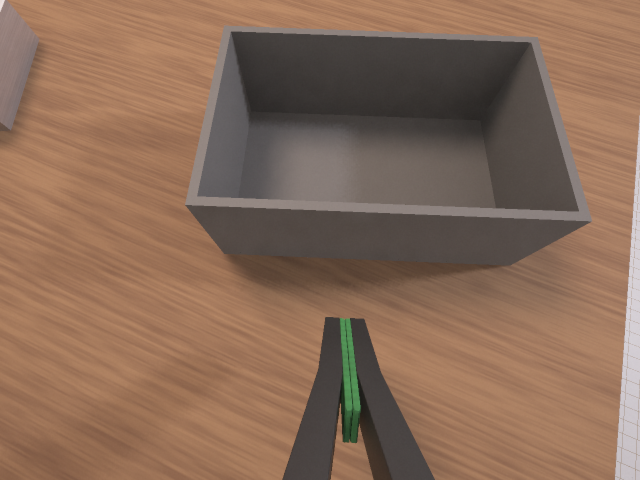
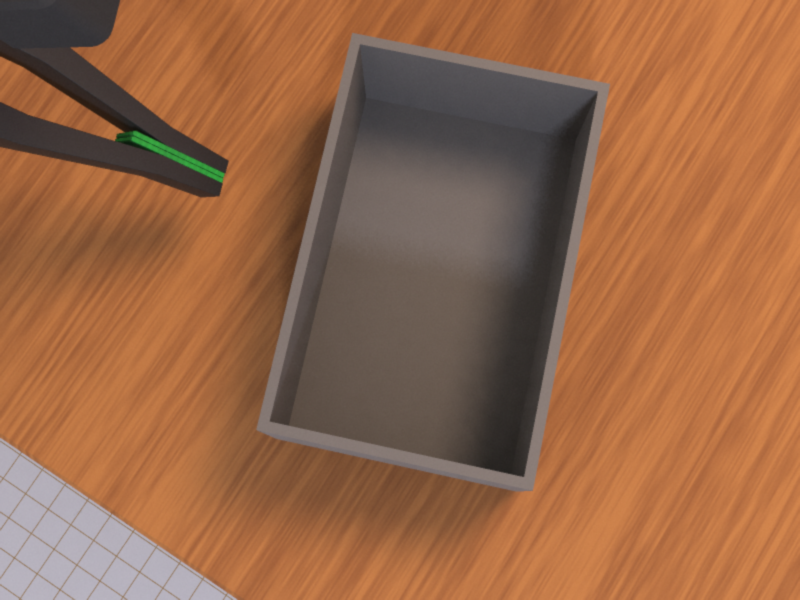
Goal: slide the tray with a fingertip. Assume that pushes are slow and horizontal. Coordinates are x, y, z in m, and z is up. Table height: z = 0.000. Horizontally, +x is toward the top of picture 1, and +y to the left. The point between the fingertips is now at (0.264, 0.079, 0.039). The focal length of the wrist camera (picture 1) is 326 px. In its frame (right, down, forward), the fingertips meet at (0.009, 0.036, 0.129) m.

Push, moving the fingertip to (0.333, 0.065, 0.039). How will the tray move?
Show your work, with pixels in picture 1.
The push goes from (343, 331) to (371, 181).
In picture 1, it goes mostly up.
The center of mass is at (371, 159). Projected to the push's height, it's at (376, 138).
The push's line passes through the center of mass.
Pushing up, through the center of mass, slides it with almost no turn.
Answer: It slides along with almost no turn.
